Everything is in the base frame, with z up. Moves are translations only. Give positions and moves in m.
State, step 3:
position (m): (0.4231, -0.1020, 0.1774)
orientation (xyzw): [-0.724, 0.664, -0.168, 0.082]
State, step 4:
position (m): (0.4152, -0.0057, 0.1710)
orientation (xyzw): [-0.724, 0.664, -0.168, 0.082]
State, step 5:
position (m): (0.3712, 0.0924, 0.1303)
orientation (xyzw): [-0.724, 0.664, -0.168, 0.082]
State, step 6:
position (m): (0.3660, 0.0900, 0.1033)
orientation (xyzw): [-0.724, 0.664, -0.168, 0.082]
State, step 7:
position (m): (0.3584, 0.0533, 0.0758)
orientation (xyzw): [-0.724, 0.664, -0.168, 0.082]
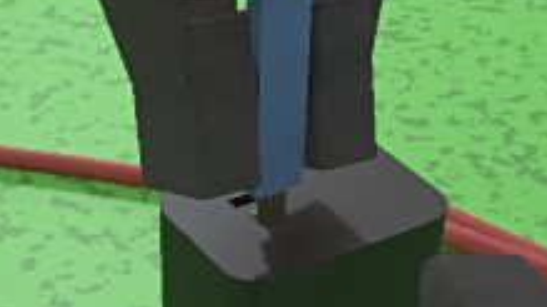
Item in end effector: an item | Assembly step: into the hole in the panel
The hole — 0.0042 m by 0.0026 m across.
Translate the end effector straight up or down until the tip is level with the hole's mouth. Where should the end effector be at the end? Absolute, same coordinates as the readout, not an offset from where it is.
(0.3584, 0.0533, 0.0740)
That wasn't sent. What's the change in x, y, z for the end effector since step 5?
(-0.0128, -0.0391, -0.0545)
